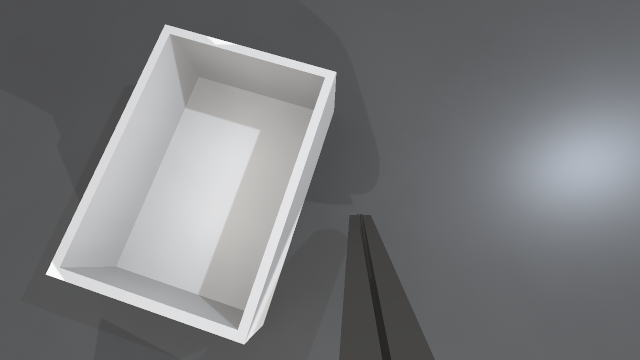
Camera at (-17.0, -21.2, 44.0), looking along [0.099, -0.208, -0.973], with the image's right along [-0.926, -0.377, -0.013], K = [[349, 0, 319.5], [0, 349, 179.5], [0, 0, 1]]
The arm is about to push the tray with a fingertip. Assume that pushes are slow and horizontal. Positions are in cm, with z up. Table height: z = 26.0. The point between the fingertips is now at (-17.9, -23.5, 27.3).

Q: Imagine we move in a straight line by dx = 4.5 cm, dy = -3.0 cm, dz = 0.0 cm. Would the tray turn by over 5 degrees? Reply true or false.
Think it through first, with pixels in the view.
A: The push goes from (359, 222) to (296, 134).
In the view, it goes mostly up.
The center of mass is at (218, 180).
The push's line passes right of the center of mass.
Pushing up, right of the center of mass, turns it counterclockwise.
Answer: true

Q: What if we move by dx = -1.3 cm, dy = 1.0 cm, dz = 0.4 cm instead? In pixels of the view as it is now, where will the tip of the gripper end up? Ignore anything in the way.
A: (379, 252)

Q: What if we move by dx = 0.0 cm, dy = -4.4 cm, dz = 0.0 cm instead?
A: (389, 141)
